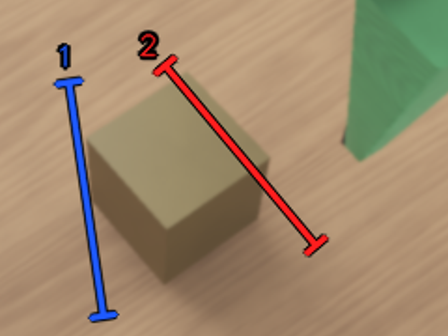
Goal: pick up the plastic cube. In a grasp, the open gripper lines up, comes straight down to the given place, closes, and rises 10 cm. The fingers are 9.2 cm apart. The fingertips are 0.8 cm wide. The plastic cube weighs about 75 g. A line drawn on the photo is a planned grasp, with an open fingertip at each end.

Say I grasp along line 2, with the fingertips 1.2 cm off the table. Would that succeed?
No.
